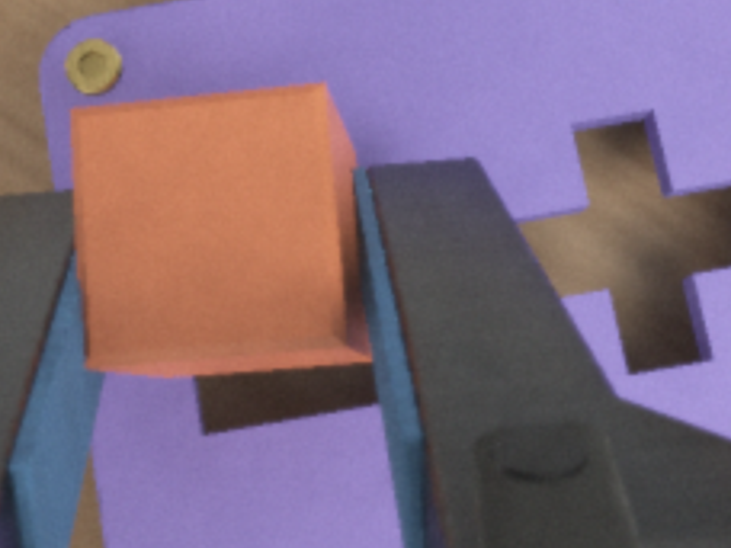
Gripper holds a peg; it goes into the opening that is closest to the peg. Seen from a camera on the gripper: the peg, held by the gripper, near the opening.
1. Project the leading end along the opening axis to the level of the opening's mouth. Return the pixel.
(264, 267)

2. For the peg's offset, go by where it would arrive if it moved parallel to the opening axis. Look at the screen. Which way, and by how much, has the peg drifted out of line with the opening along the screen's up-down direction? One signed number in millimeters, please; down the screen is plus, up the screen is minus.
-3.1 mm

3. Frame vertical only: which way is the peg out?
Toward the top

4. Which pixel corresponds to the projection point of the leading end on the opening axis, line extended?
(295, 299)

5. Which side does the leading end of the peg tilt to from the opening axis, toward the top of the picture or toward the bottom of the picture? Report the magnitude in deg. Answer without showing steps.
Up, 1°

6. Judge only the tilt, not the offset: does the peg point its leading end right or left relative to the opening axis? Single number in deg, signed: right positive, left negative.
+6

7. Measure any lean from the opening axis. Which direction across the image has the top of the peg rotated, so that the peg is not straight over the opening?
Left

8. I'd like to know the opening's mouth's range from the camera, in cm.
13.5 cm

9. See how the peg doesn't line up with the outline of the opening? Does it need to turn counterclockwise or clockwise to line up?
counterclockwise

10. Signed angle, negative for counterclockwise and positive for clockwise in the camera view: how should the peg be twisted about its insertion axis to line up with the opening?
-6°

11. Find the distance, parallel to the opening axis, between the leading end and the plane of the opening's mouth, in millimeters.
Can't tell exactly from nearly end-on: probably 0 to 13 mm. A look from the side would help.

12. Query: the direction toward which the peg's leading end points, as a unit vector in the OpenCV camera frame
[0.14, 0.21, 0.97]

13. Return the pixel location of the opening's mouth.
(295, 300)

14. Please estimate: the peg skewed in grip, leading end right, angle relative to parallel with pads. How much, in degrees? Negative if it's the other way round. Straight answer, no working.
+6

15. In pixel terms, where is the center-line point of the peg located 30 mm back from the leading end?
(207, 226)

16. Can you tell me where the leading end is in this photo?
(263, 265)
